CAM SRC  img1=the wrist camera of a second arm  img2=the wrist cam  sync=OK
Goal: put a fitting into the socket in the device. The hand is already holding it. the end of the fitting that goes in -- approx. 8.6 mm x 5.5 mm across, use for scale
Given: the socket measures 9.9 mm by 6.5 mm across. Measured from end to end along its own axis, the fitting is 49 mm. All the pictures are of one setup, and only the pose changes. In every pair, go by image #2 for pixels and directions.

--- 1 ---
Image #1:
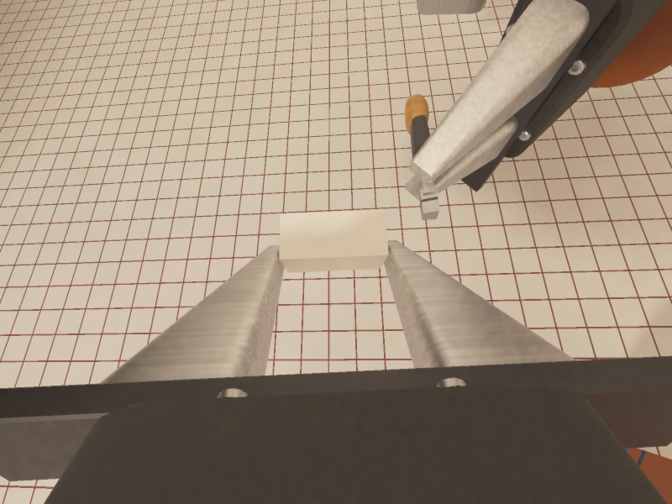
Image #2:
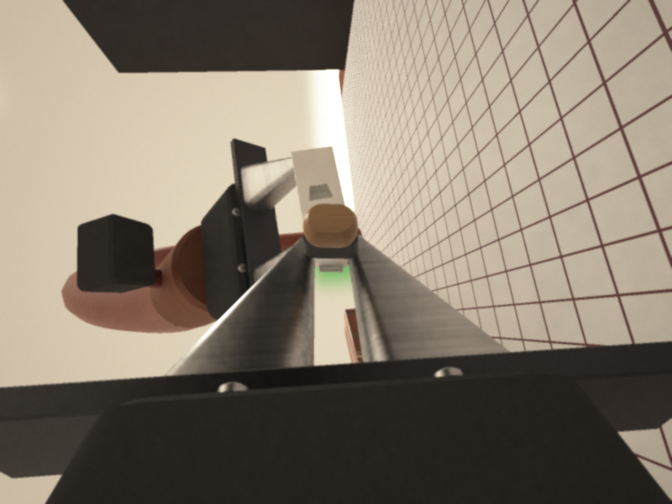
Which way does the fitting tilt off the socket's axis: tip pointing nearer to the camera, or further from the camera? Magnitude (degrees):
0°
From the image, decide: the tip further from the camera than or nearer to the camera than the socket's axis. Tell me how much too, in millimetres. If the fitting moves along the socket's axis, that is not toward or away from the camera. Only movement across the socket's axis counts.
Nearer, 31 mm
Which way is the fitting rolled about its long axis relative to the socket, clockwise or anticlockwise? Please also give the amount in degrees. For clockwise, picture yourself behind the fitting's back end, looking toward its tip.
Clockwise, 12°
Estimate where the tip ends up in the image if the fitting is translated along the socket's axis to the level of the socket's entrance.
(331, 265)

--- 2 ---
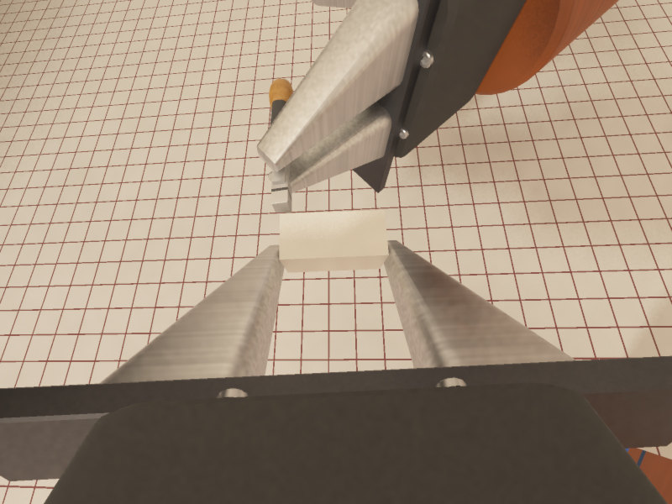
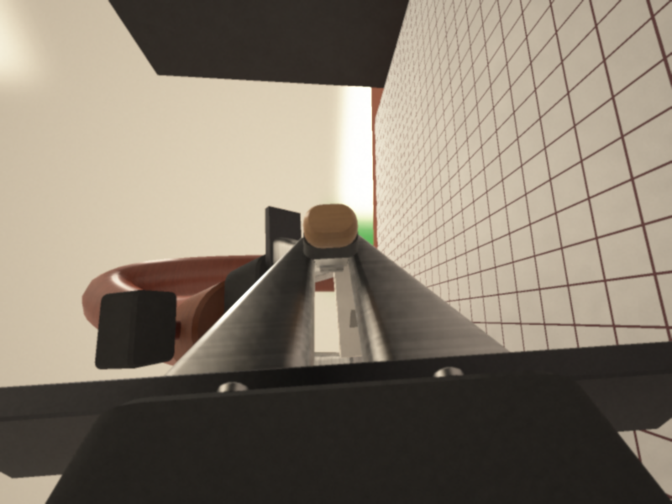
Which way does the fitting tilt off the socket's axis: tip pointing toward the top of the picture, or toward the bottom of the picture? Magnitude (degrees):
0°
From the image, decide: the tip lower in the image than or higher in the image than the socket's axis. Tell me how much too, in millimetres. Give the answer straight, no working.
Higher, 20 mm
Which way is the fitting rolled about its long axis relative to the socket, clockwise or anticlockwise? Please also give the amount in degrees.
Clockwise, 1°
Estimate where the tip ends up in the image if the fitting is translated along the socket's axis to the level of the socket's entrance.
(331, 266)

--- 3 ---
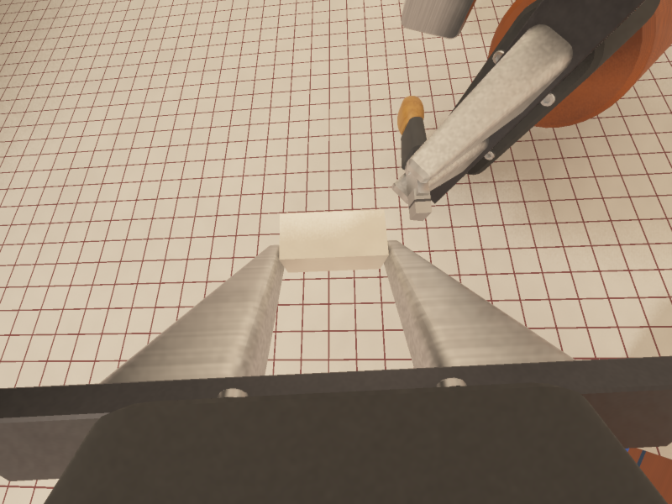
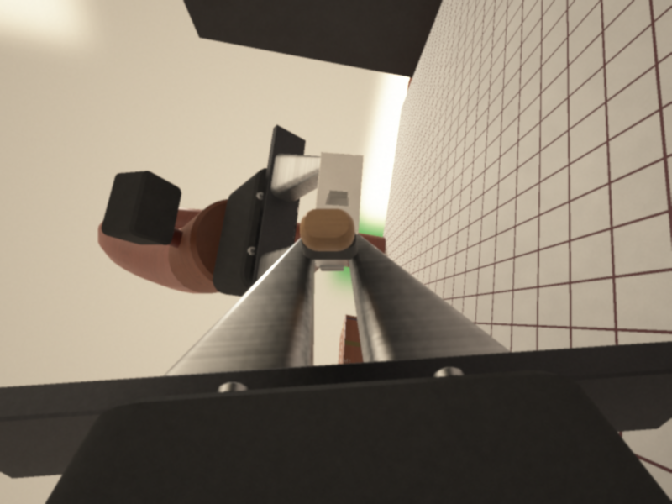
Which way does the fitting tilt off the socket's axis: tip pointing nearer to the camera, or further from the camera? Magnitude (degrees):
Further, 2°
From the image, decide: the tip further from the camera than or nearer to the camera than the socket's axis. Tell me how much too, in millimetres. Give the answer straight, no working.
Nearer, 28 mm
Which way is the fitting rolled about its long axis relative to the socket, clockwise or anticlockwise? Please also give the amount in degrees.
Anticlockwise, 5°
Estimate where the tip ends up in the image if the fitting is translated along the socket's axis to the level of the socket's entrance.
(332, 264)

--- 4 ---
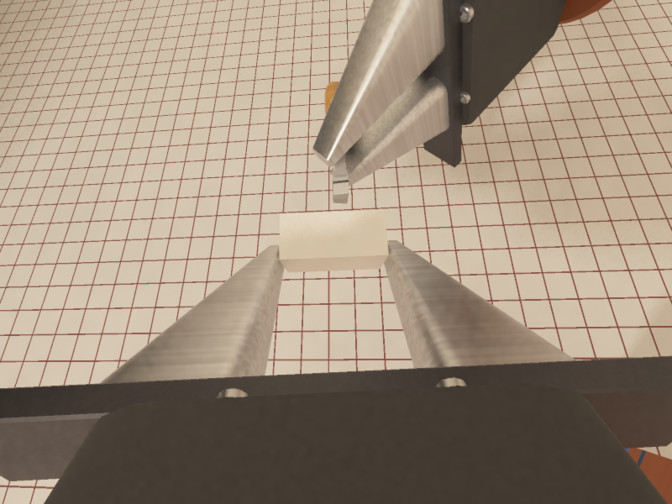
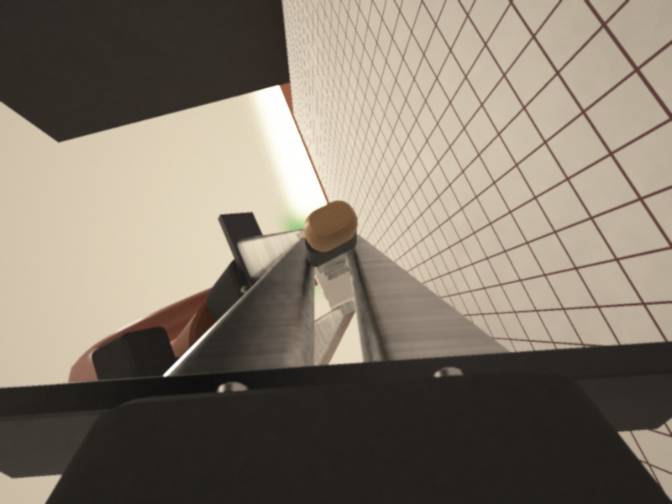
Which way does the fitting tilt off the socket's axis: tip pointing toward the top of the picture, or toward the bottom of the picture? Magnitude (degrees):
0°
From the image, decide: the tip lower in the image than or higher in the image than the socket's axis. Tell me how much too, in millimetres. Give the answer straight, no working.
0 mm
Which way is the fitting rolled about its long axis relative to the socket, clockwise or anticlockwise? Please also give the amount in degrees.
Anticlockwise, 2°
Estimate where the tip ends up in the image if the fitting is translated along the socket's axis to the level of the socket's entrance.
(331, 269)

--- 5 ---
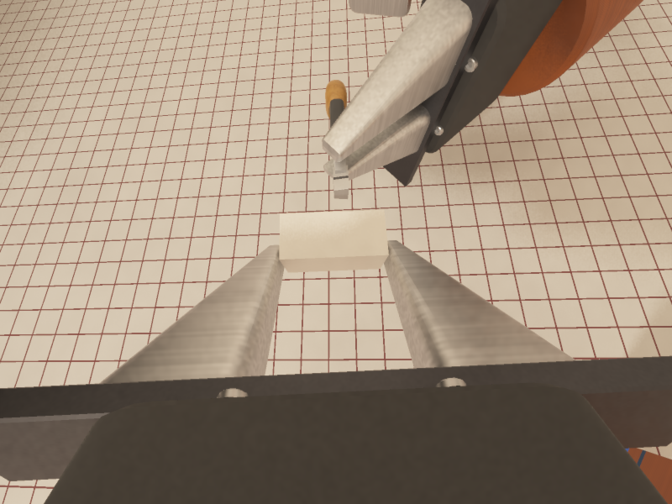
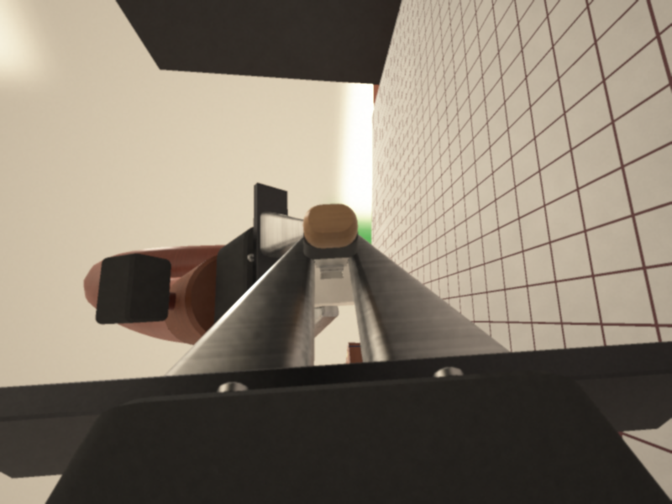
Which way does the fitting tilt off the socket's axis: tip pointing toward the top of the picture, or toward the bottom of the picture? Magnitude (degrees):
0°
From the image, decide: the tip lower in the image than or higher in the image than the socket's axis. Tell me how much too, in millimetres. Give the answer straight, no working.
0 mm
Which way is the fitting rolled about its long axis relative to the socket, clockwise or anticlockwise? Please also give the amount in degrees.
0°
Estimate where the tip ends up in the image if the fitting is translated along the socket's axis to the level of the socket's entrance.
(331, 270)

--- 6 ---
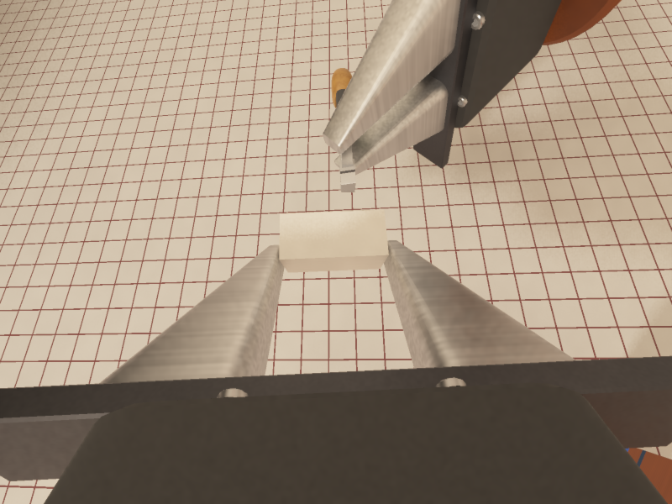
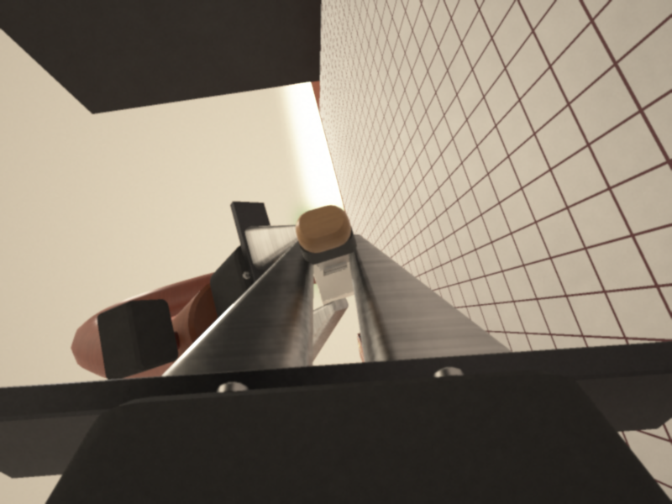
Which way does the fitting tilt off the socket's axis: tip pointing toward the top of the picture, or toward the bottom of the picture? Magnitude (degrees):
Up, 1°
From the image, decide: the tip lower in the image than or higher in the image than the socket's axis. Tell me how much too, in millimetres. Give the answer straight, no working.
Lower, 3 mm
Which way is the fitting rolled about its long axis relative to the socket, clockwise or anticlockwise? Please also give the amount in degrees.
Clockwise, 2°
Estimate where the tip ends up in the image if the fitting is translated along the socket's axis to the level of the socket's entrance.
(334, 271)
